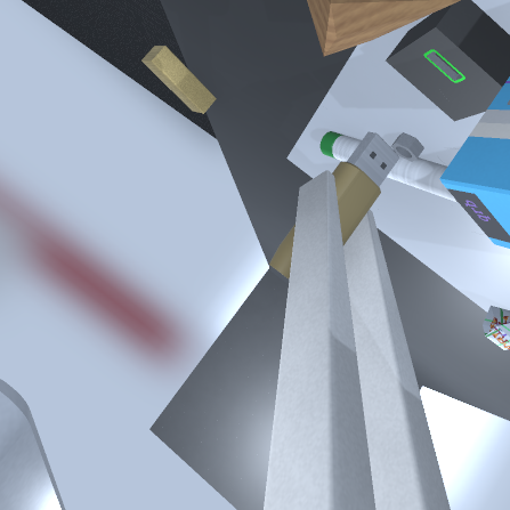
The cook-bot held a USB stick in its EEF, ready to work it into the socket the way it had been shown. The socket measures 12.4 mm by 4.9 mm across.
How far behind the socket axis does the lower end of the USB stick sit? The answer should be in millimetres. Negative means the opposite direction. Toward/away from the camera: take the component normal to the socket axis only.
1

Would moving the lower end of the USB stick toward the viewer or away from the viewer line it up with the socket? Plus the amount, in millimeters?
toward, 1 mm

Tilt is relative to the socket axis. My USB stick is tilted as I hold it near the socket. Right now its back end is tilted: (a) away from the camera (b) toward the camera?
a

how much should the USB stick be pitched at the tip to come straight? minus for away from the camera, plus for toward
-4°

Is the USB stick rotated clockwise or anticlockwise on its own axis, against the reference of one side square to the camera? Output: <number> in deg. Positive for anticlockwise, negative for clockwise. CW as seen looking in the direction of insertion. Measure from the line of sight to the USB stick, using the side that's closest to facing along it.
-35

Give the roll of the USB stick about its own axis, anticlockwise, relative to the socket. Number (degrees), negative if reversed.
-20

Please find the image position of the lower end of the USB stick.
[384, 144]

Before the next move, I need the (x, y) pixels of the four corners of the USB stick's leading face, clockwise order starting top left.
[368, 131], [377, 132], [400, 157], [391, 155]

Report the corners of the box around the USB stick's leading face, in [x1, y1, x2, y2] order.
[368, 131, 400, 157]

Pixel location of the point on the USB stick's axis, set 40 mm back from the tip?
[306, 253]

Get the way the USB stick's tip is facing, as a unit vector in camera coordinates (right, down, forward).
[0.60, -0.79, 0.16]

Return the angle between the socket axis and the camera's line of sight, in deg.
58°

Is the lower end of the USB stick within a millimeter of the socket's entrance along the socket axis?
no

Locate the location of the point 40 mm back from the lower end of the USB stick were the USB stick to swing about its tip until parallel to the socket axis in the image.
[306, 251]

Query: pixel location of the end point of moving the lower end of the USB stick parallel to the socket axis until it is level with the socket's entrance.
[441, 66]

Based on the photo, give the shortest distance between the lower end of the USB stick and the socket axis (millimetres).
1 mm
